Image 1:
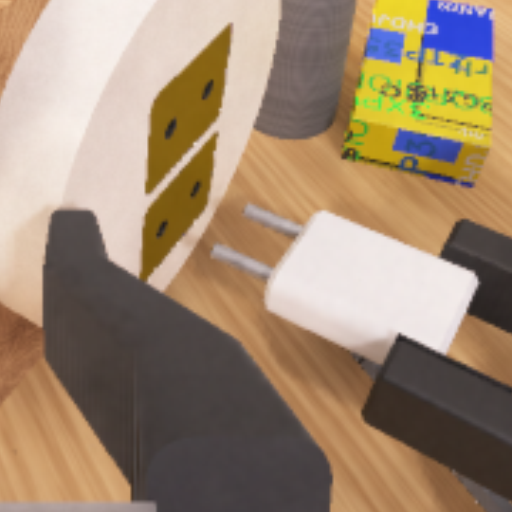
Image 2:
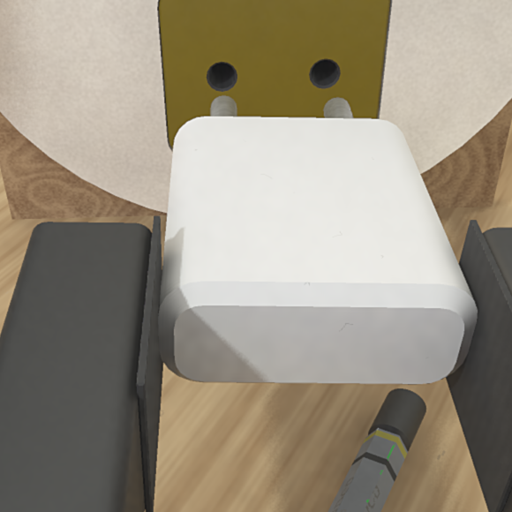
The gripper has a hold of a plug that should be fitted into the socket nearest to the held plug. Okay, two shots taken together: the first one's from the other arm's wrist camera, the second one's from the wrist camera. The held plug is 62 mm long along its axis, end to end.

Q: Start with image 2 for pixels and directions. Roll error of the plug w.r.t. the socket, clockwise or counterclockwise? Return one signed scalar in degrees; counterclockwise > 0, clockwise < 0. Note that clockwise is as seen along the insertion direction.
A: -3

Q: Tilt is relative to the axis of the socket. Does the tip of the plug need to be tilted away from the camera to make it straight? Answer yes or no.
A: no

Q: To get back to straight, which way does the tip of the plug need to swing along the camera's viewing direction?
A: Toward the camera

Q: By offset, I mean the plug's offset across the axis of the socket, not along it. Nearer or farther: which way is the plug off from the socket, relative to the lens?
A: Nearer

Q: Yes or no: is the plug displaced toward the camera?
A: Yes
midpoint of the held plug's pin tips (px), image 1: [229, 229]
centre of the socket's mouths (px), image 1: [179, 208]
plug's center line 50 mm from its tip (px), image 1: [407, 308]
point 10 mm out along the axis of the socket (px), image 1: [210, 223]
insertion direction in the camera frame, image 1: [-0.82, -0.39, 0.42]
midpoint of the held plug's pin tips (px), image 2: [280, 107]
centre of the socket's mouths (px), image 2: [273, 75]
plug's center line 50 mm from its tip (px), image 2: [307, 280]
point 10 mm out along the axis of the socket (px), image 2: [276, 98]
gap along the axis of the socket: 15.9 mm
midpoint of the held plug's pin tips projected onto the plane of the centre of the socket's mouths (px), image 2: [274, 69]
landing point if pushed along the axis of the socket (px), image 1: [180, 205]

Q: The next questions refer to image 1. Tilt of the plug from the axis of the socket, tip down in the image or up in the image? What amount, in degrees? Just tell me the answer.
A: down, 1°
